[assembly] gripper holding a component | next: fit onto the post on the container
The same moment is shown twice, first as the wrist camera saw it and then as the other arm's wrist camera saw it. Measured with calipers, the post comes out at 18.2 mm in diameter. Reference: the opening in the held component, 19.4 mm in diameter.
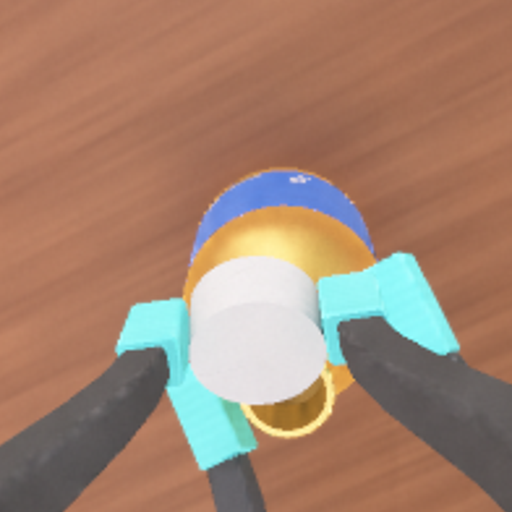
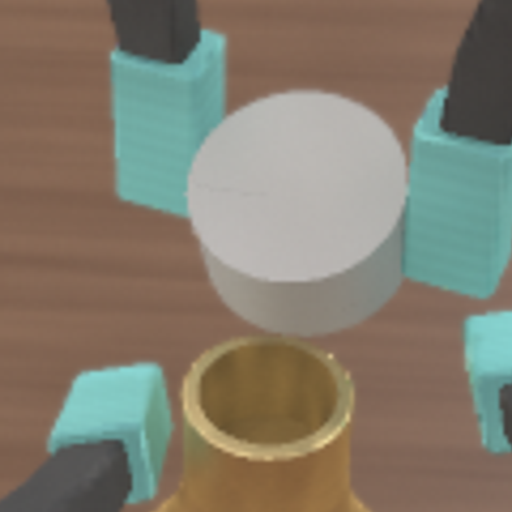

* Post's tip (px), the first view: (287, 394)
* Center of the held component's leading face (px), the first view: (254, 307)
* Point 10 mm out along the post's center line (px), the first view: (287, 416)
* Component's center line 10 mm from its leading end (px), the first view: (256, 343)
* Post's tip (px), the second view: (267, 392)
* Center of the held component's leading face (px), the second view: (308, 243)
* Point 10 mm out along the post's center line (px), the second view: (269, 325)
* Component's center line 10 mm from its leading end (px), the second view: (299, 198)
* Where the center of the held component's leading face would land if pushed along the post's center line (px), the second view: (307, 270)
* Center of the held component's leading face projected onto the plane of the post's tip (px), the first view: (255, 299)
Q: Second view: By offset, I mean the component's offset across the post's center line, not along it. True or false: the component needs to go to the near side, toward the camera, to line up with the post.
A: True
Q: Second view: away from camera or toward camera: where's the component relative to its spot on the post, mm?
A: away from camera, 19.2 mm
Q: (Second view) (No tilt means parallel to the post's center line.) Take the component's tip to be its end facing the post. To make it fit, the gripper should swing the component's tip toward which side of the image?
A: Left
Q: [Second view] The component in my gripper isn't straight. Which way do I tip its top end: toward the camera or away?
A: Away from the camera.
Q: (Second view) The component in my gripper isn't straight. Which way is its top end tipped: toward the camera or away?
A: Toward the camera.
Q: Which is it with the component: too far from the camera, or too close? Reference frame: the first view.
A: Too close to the camera, 18.7 mm.
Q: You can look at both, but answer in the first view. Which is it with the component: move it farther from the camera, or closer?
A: Move it farther from the camera, 18.7 mm.
